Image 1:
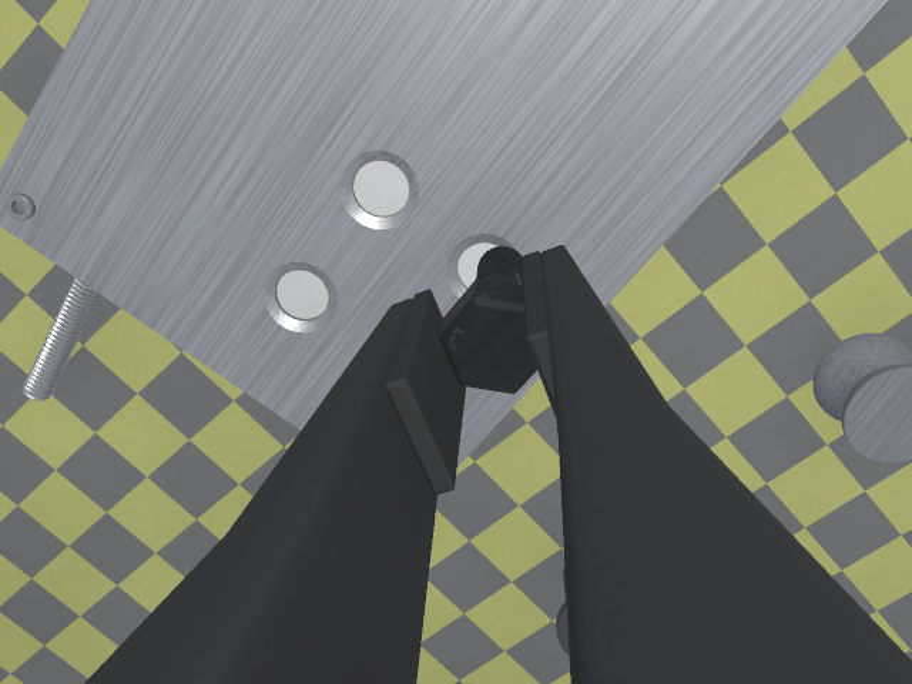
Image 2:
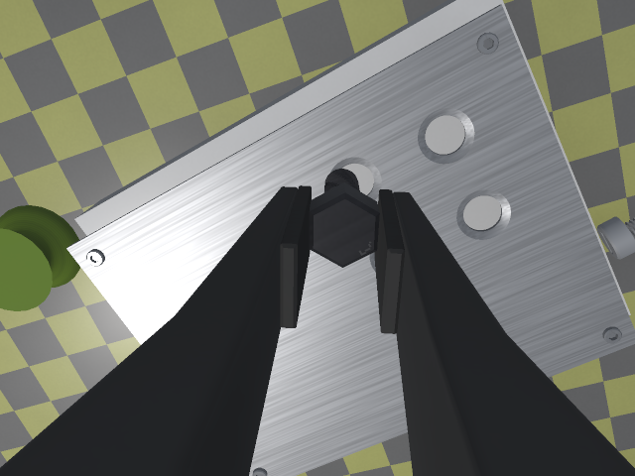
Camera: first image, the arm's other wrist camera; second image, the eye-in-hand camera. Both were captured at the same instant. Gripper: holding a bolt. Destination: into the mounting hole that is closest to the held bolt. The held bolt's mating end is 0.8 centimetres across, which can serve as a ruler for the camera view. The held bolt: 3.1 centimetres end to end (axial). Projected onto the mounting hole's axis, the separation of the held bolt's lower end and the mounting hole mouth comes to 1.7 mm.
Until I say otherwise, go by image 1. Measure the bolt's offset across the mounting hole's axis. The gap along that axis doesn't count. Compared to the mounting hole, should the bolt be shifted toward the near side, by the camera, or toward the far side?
Toward the far side, 1.1 mm.
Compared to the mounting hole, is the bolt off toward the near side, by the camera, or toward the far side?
Toward the near side, 1.1 mm.
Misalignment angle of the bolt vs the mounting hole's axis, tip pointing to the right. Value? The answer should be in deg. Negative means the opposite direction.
1
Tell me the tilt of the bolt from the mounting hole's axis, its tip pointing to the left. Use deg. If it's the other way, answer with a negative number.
-1
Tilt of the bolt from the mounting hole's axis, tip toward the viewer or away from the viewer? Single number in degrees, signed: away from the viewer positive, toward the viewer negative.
-2
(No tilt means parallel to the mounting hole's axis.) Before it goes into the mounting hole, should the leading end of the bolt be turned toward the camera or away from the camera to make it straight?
away
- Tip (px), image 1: (502, 268)
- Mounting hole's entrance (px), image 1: (484, 271)
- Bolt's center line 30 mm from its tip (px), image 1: (494, 344)
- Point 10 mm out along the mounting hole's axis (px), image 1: (482, 291)
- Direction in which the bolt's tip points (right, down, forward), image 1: [0.08, -0.41, 0.91]
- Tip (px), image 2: (341, 184)
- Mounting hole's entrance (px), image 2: (354, 183)
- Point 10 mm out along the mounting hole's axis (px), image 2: (354, 196)
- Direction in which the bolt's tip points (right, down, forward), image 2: [0.02, -0.36, 0.93]
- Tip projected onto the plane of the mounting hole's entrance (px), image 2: (341, 182)
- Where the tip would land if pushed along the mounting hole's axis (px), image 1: (502, 265)
